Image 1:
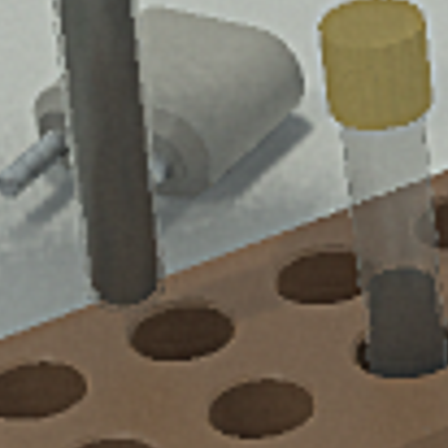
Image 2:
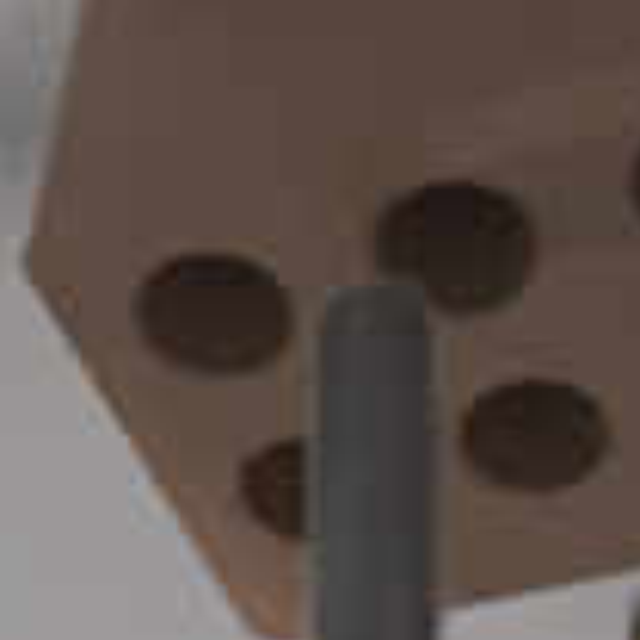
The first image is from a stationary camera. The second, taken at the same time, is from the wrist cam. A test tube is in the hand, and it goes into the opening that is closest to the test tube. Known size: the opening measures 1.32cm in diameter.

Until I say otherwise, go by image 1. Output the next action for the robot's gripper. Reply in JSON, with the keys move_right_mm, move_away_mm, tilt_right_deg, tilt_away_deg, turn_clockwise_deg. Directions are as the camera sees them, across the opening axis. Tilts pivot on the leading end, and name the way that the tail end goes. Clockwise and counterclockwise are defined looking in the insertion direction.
{"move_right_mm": 6.1, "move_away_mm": 0.2, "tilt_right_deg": -3, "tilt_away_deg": 7, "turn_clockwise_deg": 0}
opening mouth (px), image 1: [182, 329]
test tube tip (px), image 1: [126, 291]
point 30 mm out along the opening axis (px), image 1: [148, 122]
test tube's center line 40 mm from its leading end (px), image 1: [97, 24]
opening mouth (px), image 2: [456, 256]
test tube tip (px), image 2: [375, 313]
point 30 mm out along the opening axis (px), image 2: [445, 531]
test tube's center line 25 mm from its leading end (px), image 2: [375, 577]
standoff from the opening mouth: 7.0 mm
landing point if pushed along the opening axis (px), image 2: [379, 255]
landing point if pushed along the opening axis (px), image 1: [134, 337]
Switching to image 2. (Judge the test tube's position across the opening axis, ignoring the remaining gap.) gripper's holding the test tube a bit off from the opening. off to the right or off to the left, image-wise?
to the left
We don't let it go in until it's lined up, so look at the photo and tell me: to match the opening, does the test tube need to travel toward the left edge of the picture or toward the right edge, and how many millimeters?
Toward the right edge, 6.1 mm
